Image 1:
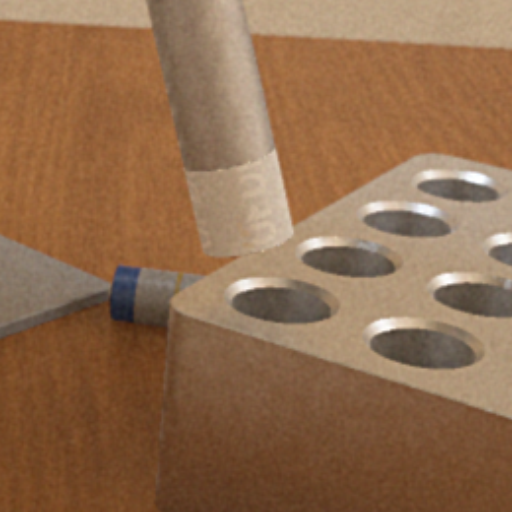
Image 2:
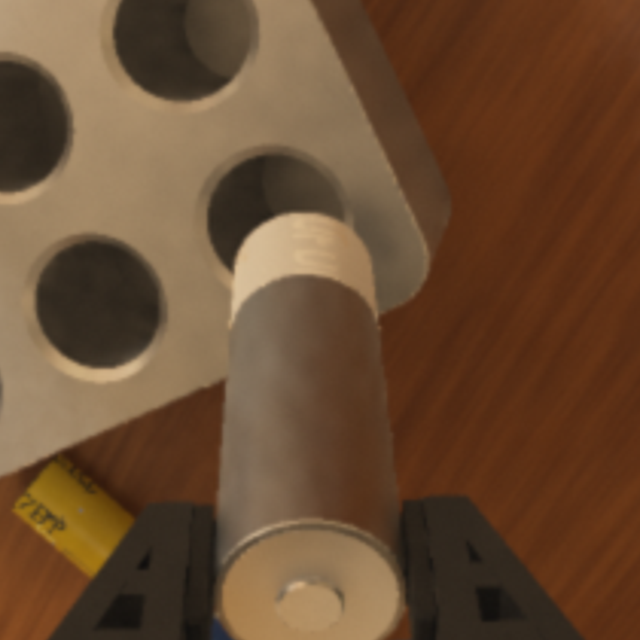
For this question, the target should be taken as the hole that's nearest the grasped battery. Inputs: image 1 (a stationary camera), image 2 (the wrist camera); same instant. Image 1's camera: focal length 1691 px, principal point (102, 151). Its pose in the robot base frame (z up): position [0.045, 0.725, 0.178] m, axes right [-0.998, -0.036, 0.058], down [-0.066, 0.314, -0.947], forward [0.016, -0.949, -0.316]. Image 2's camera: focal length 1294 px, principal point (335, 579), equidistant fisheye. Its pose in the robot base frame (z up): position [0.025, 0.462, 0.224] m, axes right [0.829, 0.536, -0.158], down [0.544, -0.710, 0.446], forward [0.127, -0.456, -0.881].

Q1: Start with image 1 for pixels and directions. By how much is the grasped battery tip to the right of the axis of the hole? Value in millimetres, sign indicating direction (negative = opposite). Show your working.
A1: Tip at (248, 243), hole at (281, 299)
Gap along the axis ≈ 11.7 mm
Pushed straight in, it lands at (243, 297)
Its miss has a component of 38.4 px to the left
Scale that way ≈ 5.02 px/mm
Offset = 38.4 / 5.02 = 7.6 mm
So: -7.6
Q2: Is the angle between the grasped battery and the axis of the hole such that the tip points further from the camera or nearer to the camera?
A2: nearer
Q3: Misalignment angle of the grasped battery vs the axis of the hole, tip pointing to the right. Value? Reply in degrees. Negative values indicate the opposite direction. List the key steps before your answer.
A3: Tip at (248, 243)
30 mm back along its center line: (216, 97)
If it were straight, that would be at (261, 98)
The difference has a component of 45.9 px to the left
At about 5.18 px/mm, that's 45.9 / 5.18 = 8.9 mm
Its rear end leans asin(8.9 / 30) = 17° that way, so its tip points to the right
So: 17
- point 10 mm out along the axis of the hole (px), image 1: (286, 253)
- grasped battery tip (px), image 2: (303, 272)
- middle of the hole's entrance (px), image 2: (272, 225)
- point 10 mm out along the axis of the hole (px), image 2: (257, 239)
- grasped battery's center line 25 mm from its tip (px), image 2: (305, 371)
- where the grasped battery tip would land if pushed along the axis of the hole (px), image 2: (318, 254)
